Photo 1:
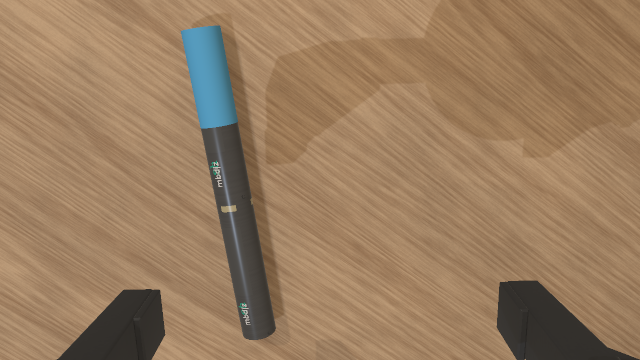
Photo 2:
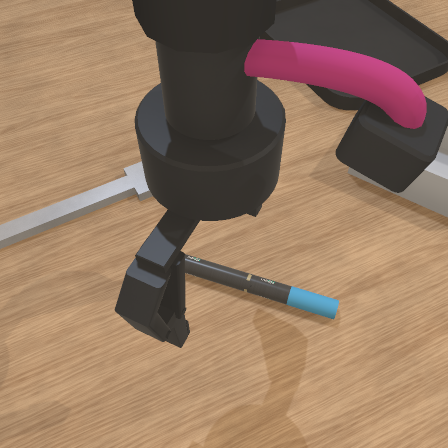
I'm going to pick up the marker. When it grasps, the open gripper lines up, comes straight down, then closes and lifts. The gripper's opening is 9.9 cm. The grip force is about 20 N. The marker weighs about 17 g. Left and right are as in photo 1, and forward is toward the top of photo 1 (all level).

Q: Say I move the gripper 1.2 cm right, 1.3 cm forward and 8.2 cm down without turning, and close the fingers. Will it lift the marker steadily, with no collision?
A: No

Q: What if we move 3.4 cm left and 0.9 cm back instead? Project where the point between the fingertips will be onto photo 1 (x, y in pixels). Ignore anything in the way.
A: (216, 336)
